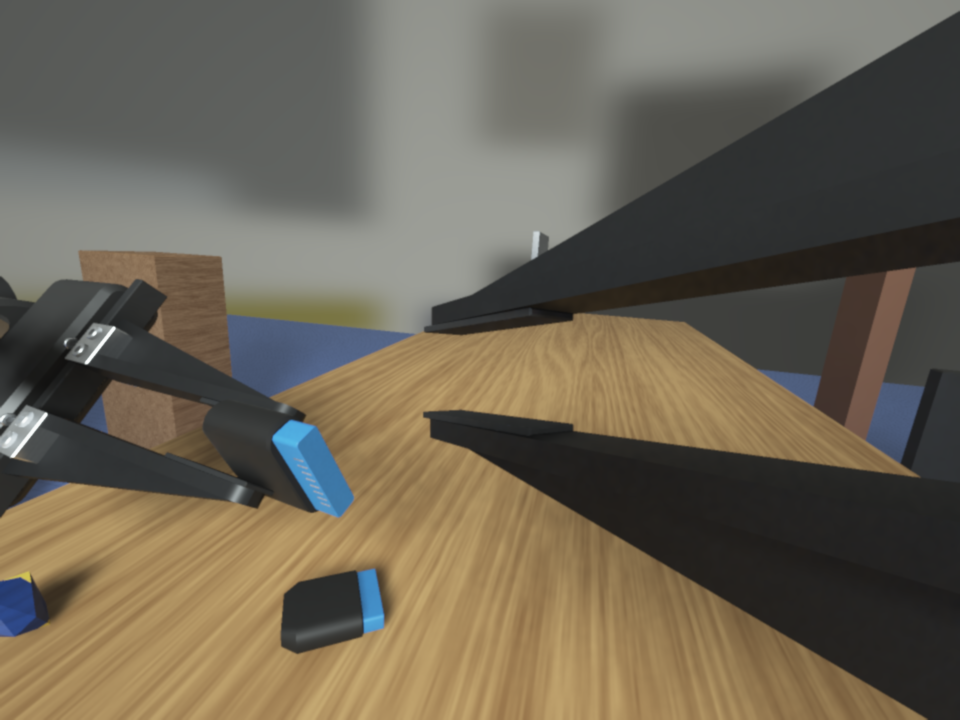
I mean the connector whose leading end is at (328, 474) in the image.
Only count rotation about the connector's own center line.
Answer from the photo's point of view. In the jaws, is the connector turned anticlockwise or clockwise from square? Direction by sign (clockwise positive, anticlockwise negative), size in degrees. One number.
24.8

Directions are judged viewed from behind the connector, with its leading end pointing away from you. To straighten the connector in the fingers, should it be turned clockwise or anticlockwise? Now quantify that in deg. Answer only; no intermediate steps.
24.8 degrees clockwise

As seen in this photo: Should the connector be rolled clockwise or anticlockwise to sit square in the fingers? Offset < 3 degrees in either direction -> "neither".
anticlockwise
